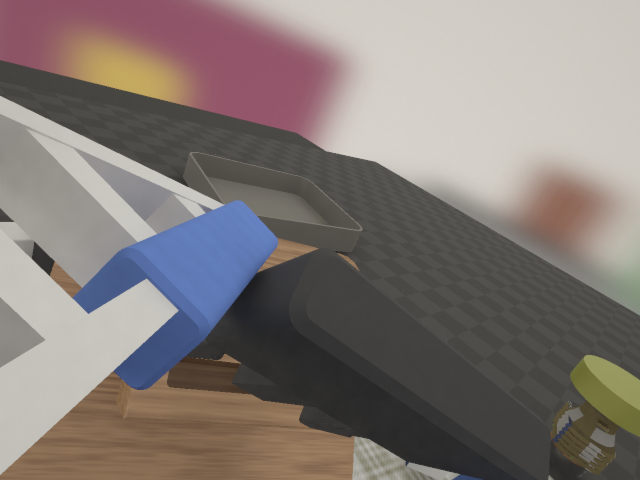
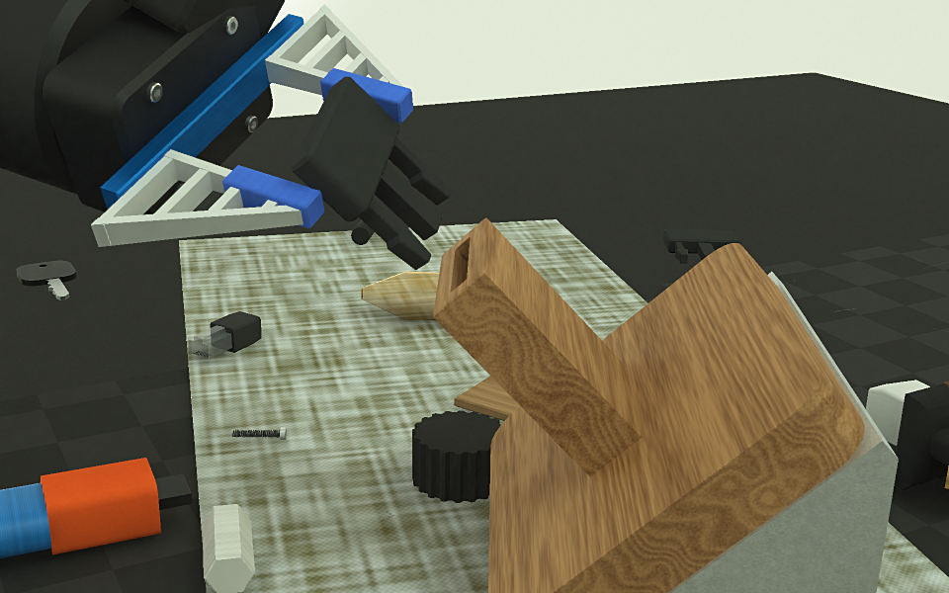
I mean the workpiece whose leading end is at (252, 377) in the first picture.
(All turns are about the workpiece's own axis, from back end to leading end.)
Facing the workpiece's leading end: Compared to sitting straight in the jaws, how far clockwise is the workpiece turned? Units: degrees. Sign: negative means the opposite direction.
16
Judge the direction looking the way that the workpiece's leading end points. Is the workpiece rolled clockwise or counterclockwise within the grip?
counterclockwise
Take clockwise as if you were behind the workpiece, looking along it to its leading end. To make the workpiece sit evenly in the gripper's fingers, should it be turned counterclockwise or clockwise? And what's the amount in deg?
clockwise, 16 degrees
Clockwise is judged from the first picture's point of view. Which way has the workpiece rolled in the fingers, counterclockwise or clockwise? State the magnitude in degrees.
counterclockwise, 16 degrees
